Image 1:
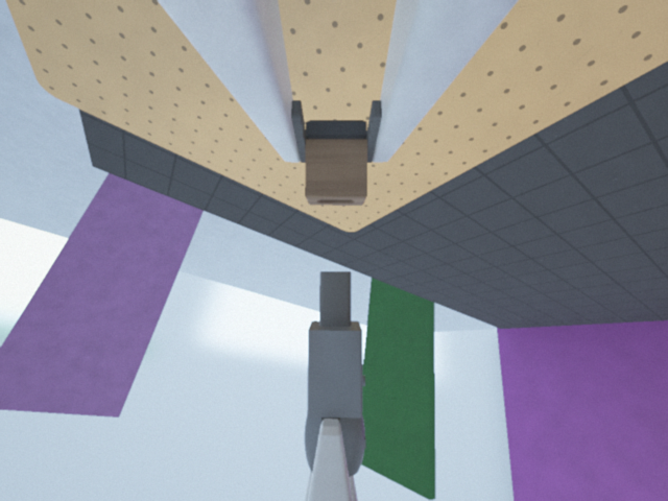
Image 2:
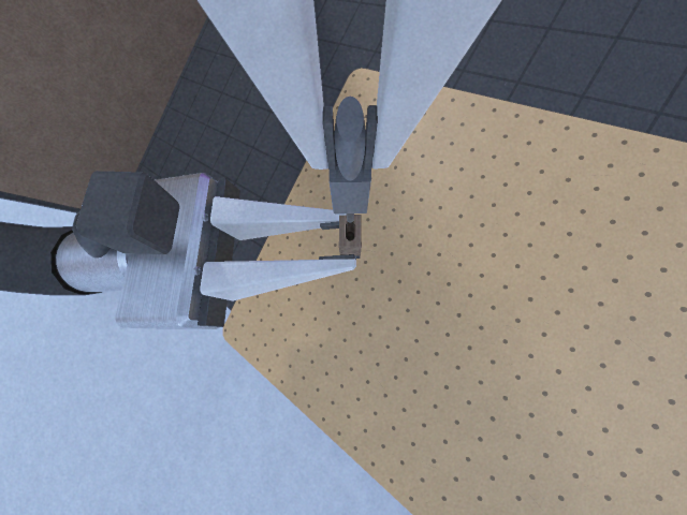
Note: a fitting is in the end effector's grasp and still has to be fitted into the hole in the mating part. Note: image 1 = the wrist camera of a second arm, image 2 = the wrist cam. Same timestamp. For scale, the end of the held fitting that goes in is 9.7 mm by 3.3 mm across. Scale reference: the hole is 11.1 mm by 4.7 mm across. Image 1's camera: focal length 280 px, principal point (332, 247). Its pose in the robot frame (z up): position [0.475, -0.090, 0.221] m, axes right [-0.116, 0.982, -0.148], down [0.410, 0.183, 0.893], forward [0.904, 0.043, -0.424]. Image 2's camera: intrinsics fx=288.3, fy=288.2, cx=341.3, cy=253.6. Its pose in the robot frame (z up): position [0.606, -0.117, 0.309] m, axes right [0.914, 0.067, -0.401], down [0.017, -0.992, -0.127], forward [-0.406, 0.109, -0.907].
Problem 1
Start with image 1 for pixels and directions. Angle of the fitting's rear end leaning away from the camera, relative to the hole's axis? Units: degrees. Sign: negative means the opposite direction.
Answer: 0
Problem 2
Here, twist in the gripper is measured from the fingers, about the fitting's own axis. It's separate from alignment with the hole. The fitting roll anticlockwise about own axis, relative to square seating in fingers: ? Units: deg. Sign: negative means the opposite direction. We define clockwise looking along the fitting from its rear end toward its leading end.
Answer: 0
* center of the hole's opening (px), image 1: (335, 201)
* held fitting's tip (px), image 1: (335, 271)
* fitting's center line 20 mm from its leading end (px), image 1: (335, 337)
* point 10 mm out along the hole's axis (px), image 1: (335, 233)
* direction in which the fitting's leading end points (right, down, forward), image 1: [0.01, -1.00, 0.06]
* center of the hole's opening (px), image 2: (350, 230)
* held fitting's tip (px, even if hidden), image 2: (350, 213)
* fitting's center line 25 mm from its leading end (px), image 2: (350, 184)
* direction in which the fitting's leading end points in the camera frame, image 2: [0.03, 0.28, 0.96]
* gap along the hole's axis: 21.7 mm
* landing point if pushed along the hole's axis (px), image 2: (350, 230)
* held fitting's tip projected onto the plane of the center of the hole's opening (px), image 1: (335, 201)
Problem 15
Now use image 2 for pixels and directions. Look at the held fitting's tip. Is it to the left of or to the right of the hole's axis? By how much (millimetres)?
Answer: 0.0 mm
